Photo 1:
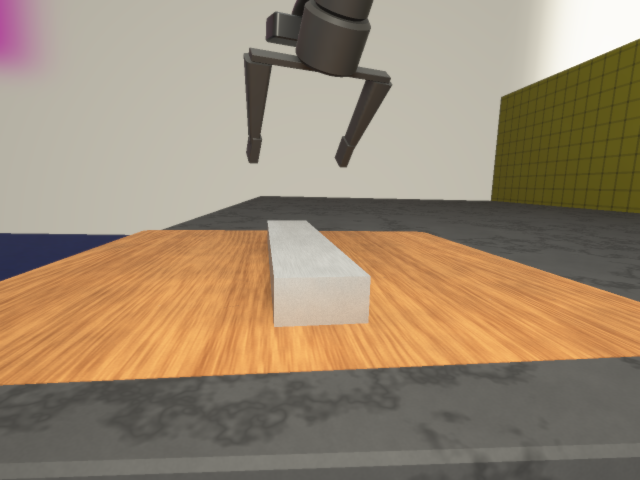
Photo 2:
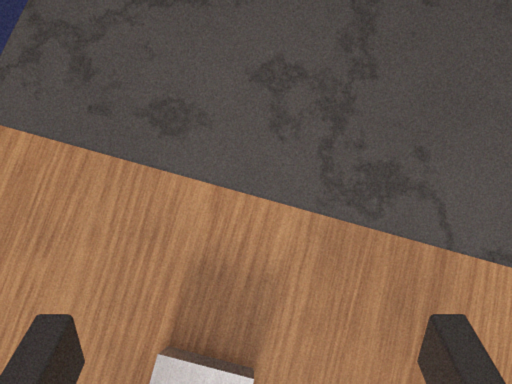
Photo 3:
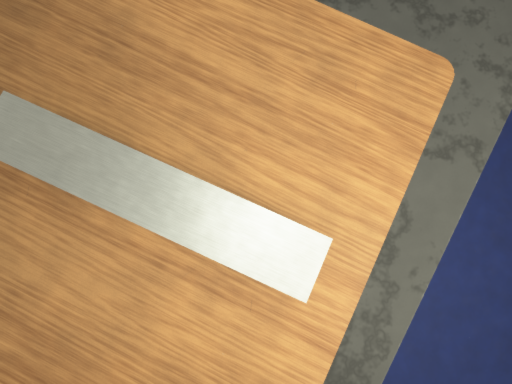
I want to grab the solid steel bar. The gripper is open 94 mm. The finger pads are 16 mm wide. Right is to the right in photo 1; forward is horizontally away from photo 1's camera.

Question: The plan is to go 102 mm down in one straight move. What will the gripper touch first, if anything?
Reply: The table
